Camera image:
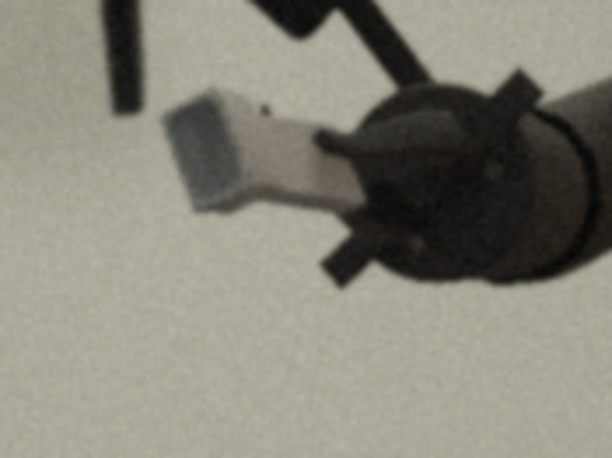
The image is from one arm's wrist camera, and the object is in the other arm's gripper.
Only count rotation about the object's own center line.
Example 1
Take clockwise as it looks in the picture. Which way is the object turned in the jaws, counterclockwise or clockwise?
Clockwise
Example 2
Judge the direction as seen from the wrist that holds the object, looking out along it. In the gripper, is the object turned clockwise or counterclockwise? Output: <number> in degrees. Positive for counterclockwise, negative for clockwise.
20
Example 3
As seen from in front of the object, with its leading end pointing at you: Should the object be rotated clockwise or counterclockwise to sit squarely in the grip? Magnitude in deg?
Counterclockwise, 20 degrees
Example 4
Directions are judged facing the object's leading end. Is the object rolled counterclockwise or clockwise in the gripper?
Clockwise
